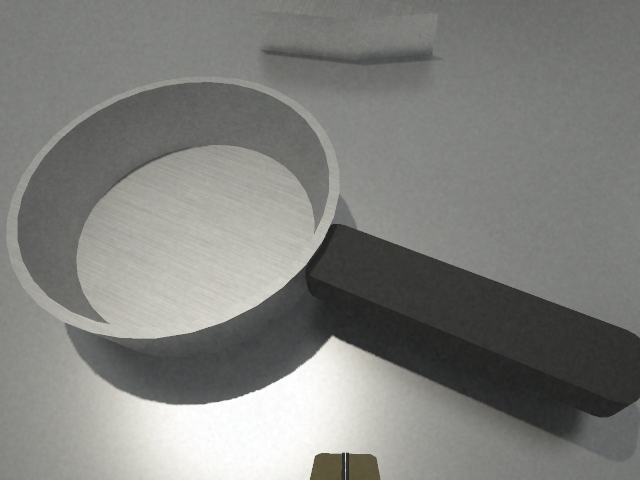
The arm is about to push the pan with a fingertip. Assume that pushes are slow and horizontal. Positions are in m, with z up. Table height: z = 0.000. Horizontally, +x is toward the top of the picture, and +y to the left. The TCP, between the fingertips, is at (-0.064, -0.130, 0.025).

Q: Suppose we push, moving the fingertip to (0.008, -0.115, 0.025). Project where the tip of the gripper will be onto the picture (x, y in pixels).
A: (295, 233)

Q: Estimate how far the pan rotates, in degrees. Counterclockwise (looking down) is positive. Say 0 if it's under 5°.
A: 13
